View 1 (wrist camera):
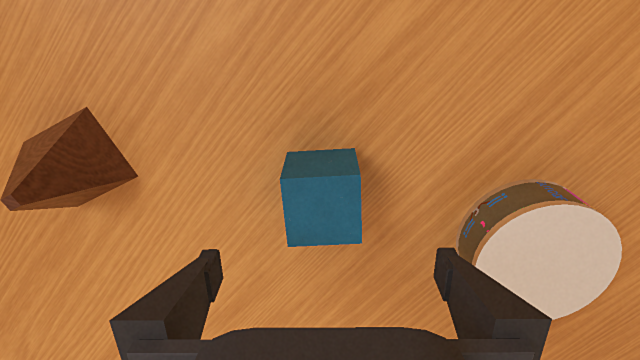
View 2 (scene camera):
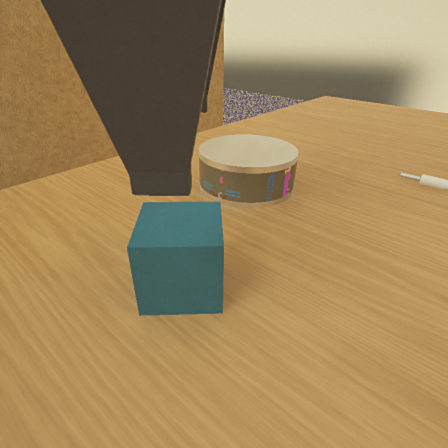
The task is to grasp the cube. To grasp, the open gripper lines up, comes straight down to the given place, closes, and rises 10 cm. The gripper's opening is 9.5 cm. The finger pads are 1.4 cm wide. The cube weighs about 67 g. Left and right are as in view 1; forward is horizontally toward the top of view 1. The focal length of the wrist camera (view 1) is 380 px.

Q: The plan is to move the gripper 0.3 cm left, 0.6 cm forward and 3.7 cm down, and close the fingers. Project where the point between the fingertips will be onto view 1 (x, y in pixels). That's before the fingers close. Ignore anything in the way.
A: (321, 211)

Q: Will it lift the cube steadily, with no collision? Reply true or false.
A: false

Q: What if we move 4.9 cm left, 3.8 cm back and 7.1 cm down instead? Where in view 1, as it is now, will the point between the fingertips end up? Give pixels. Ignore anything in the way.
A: (252, 245)

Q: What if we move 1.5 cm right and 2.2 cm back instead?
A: (360, 302)

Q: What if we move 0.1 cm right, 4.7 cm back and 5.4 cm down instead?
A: (328, 272)

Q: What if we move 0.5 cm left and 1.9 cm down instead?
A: (318, 239)

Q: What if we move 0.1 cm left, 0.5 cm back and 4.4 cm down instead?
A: (325, 223)
